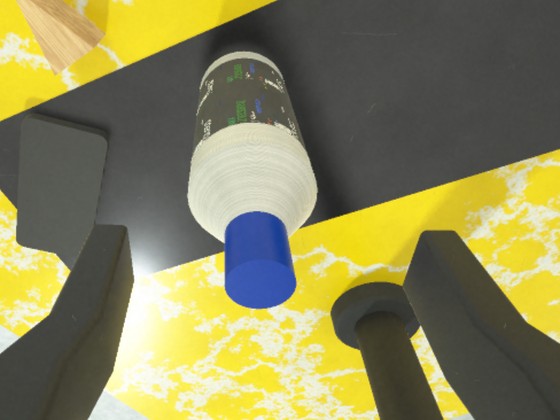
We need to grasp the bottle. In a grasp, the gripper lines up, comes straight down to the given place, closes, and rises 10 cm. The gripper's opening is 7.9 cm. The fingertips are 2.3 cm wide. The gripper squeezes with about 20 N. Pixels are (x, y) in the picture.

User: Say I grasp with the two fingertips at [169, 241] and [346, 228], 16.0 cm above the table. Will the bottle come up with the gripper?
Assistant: Yes
